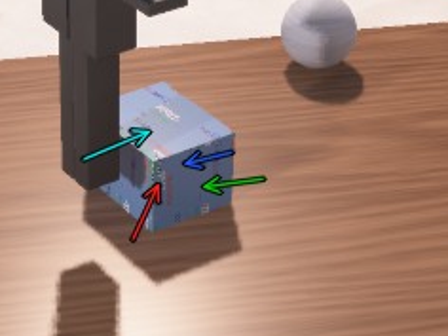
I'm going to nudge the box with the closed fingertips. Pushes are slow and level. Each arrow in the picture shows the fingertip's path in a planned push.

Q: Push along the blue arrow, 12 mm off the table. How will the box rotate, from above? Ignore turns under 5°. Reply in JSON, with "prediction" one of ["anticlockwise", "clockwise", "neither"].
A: {"prediction": "neither"}

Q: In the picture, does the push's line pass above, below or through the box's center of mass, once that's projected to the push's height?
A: Through it

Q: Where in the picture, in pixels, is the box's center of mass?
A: [158, 154]

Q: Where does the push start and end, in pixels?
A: From [231, 152] to [185, 163]
